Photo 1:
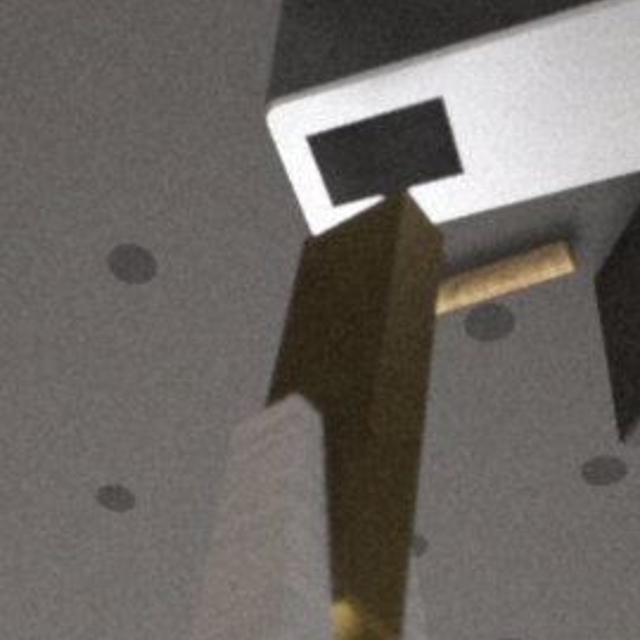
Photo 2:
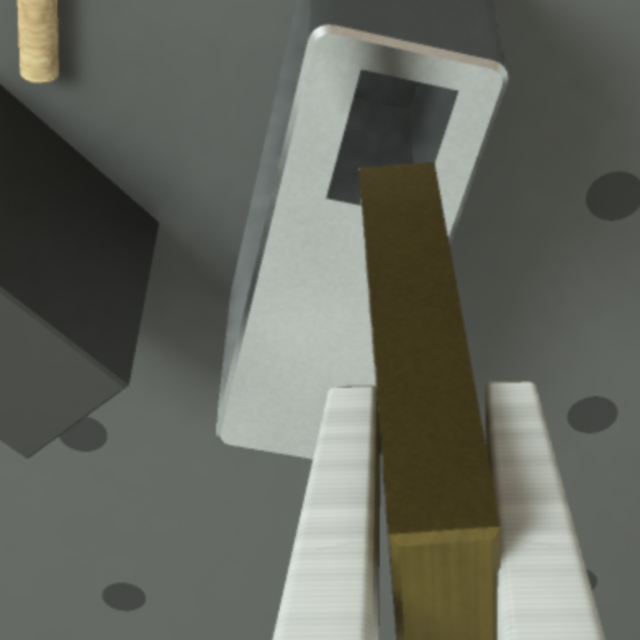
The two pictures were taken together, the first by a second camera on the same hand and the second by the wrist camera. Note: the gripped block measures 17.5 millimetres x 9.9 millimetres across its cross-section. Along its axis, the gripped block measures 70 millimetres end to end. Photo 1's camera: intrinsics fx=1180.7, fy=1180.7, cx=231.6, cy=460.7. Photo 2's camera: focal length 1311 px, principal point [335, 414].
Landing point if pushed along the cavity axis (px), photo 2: [395, 140]
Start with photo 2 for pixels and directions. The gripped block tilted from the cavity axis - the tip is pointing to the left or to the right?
Left
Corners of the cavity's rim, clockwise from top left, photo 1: [302, 135], [442, 94], [466, 174], [331, 210]
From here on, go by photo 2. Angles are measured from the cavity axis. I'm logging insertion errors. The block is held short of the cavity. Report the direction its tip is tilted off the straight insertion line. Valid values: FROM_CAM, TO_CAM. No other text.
FROM_CAM
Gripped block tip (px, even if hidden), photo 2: [399, 220]
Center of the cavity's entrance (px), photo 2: [390, 146]
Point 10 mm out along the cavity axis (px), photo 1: [383, 192]
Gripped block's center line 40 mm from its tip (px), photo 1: [339, 434]
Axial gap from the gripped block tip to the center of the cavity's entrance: 21 mm
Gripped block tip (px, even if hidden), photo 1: [373, 234]
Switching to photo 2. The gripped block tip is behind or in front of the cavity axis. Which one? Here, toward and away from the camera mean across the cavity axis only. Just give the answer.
In front
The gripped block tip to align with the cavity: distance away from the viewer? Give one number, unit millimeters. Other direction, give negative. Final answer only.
1
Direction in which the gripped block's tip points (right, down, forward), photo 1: [0.18, -0.73, 0.66]
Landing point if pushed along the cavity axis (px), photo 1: [377, 154]
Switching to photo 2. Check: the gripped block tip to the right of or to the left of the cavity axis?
Right
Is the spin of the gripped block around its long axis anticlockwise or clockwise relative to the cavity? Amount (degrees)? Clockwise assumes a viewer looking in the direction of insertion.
Anticlockwise, 18°
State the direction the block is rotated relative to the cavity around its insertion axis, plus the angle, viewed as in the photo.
counterclockwise, 18°
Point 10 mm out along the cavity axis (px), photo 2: [392, 183]
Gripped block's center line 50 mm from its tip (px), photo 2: [429, 461]
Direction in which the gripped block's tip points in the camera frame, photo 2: [-0.03, -0.62, 0.78]
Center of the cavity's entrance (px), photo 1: [384, 155]
